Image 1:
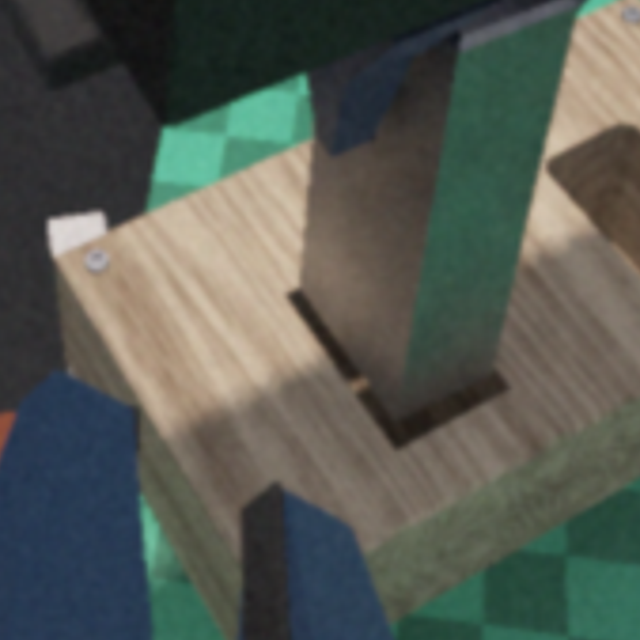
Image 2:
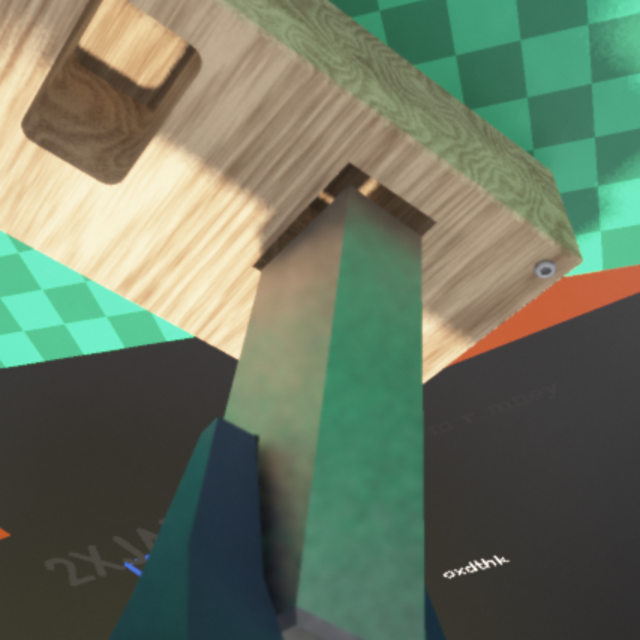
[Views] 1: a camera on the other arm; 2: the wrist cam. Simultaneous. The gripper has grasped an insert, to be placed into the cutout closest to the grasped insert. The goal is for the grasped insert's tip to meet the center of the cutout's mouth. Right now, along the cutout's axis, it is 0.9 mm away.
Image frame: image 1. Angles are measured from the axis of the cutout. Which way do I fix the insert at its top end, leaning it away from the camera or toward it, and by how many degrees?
Toward the camera, 3°

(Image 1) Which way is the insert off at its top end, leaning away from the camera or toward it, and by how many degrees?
Away from the camera, 3°

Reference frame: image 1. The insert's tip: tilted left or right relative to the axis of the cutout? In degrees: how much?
0 deg

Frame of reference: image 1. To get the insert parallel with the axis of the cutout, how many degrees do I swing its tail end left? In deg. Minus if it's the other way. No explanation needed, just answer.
0

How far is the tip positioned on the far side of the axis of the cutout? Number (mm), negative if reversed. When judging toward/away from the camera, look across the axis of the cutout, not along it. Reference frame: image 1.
+0.5

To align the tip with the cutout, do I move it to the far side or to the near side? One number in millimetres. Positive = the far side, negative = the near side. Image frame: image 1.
-0.5
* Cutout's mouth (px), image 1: (395, 340)
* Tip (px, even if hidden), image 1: (392, 333)
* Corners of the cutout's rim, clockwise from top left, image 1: (283, 294), (394, 240), (512, 388), (396, 451)
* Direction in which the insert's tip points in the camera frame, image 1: [-0.01, 0.74, 0.67]
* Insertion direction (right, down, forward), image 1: [0.01, 0.71, 0.71]
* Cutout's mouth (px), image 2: (341, 245)
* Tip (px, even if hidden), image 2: (339, 250)
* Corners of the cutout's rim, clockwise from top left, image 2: (348, 161), (437, 222), (335, 316), (251, 266)
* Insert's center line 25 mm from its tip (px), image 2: (327, 339)
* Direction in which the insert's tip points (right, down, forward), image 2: [0.12, -0.61, 0.78]
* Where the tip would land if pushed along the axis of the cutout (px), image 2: (339, 247)
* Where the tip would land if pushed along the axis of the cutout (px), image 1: (391, 336)

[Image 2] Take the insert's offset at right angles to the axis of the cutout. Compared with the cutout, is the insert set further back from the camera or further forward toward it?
Further back

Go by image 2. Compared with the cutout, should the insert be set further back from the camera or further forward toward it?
Further forward

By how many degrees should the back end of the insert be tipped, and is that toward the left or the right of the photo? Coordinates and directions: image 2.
3°, toward the right.
